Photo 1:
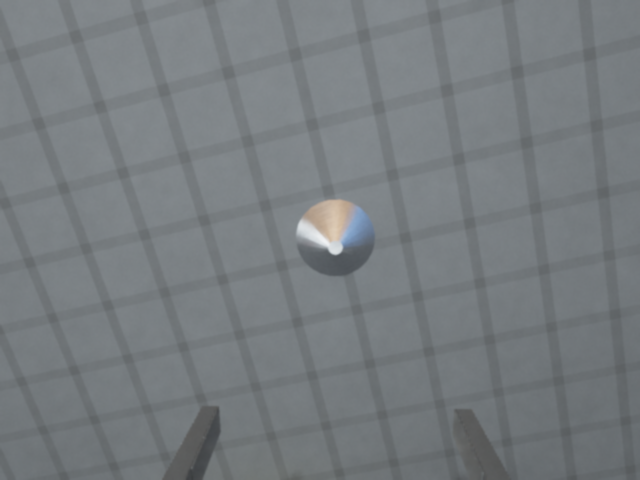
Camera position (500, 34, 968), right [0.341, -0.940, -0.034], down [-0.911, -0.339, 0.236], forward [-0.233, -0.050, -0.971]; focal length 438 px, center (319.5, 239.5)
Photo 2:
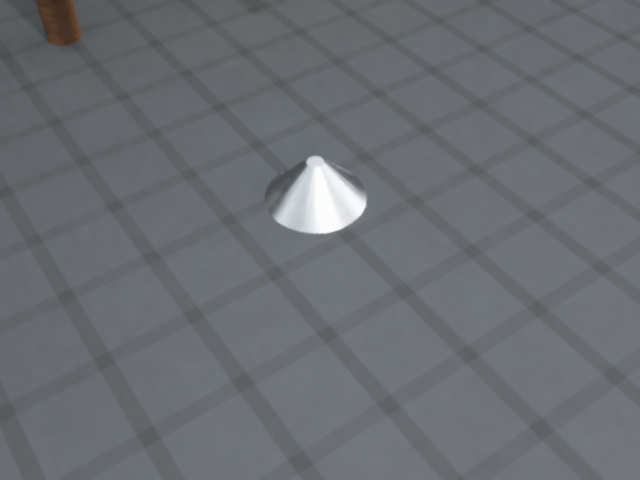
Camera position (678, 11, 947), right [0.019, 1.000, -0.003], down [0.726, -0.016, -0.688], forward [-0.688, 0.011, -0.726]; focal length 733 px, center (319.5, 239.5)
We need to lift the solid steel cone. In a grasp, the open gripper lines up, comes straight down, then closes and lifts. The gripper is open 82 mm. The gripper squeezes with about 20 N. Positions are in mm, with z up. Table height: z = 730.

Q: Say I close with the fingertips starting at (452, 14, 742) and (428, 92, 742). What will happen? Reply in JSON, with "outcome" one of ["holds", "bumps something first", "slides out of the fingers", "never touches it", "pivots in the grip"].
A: {"outcome": "bumps something first"}
